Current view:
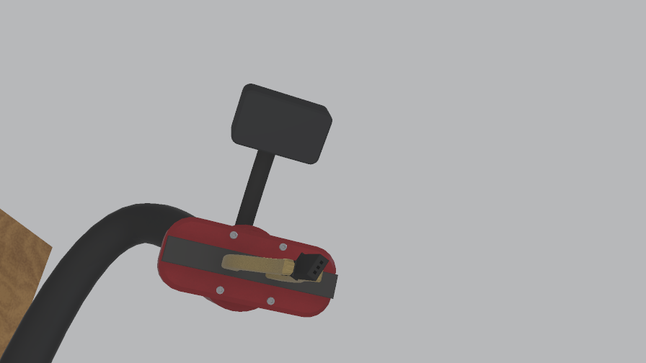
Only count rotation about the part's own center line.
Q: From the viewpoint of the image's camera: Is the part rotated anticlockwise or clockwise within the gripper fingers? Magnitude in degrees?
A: clockwise, 22°

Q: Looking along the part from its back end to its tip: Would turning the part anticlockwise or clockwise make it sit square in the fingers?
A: clockwise

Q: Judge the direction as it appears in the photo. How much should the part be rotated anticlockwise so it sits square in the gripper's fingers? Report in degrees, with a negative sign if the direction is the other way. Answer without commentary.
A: 22

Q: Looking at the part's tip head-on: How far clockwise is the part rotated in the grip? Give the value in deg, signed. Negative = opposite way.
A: 22

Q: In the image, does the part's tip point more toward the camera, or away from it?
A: toward
